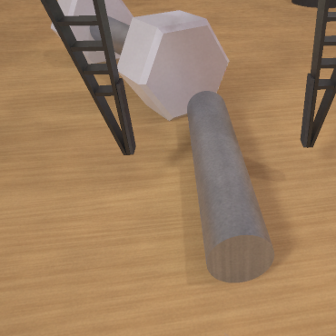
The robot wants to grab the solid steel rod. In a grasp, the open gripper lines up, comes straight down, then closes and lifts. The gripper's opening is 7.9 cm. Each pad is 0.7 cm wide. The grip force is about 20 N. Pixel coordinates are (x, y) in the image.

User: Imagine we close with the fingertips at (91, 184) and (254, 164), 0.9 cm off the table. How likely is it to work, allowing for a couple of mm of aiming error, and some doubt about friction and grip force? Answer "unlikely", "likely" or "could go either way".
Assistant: likely
